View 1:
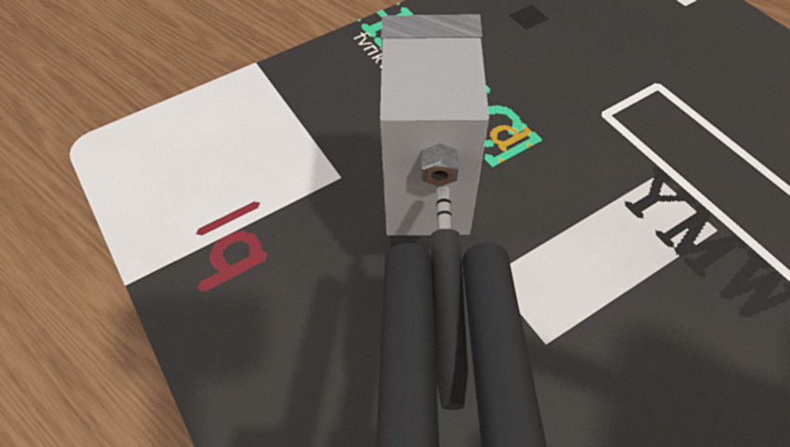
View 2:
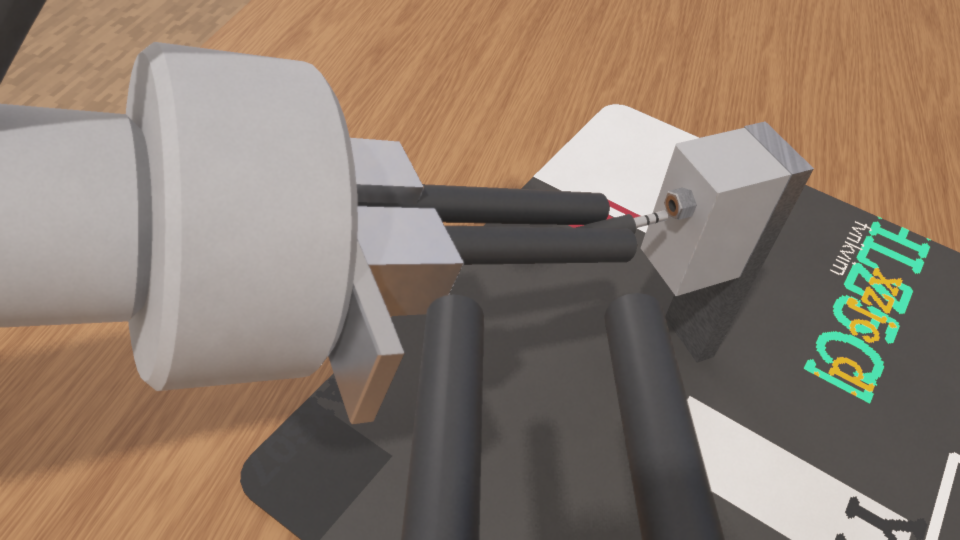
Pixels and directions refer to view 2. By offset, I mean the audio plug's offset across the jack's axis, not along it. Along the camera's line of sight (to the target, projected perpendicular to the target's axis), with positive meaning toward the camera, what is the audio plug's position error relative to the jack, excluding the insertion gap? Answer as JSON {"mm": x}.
{"mm": -2}

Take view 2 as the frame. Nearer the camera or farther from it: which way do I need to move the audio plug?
Nearer the camera.

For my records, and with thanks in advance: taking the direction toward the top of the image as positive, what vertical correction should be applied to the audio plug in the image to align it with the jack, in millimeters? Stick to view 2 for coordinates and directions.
+3 mm
